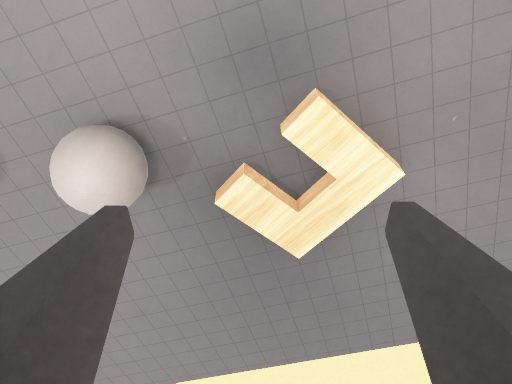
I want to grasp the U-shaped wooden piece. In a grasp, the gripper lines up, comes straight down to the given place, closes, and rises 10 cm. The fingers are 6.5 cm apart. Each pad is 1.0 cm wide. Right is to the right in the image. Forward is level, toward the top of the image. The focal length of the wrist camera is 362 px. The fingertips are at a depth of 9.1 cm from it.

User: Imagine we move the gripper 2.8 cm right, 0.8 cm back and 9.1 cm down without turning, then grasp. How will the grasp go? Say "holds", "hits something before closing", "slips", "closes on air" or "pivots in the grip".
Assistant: slips

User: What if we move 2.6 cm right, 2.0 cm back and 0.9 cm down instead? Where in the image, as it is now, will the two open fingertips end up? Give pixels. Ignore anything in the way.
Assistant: [236, 253] and [450, 250]

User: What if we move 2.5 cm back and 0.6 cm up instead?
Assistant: [142, 304] and [376, 302]
